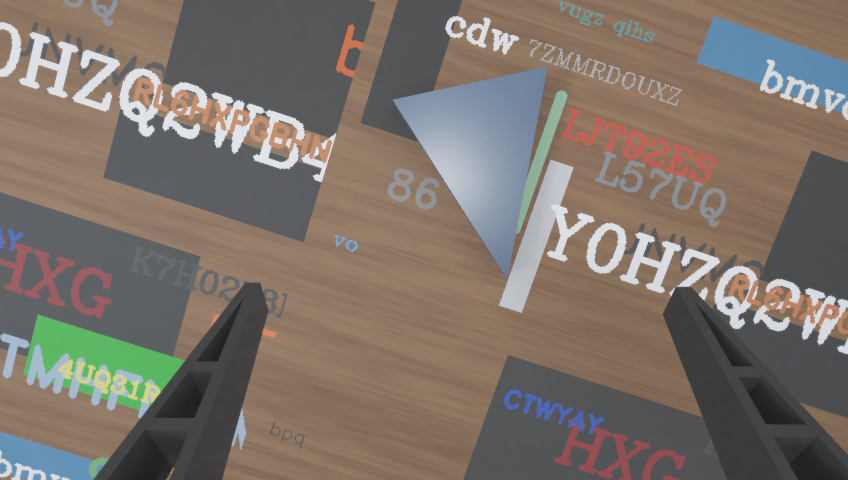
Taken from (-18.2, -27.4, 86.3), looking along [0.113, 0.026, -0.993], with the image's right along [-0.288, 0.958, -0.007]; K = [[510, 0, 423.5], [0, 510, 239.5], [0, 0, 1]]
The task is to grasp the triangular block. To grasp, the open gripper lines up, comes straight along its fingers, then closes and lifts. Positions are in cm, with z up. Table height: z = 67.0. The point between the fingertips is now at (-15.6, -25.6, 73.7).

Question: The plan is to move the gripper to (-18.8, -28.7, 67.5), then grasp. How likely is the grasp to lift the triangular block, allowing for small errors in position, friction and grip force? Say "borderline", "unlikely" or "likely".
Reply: likely

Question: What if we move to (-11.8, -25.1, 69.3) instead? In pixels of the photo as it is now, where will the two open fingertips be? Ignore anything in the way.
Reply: (291, 376) and (585, 379)

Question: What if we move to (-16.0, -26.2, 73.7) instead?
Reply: (244, 277) and (650, 280)
